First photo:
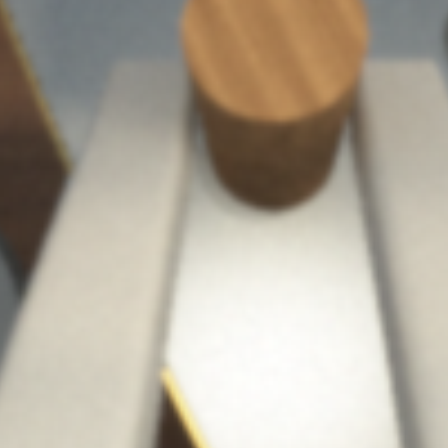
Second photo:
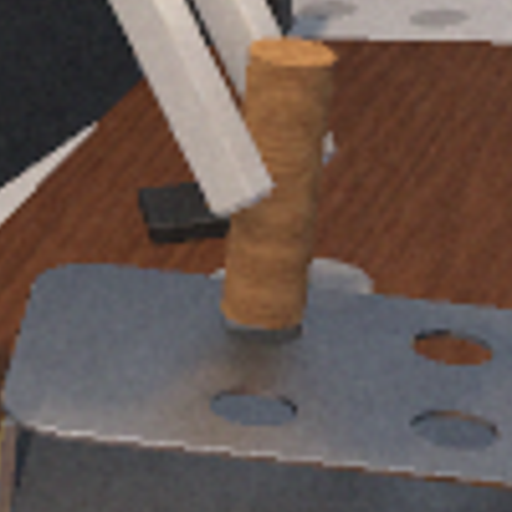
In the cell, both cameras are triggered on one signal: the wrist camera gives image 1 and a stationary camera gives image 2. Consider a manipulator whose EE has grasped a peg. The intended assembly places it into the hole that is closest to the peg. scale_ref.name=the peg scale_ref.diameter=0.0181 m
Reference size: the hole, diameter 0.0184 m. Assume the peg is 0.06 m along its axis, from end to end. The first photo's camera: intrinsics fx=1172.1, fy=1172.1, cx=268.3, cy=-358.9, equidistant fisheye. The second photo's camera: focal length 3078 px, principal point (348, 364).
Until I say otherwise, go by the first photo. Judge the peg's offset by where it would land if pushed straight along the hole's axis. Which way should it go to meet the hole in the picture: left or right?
Left

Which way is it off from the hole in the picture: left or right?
Right
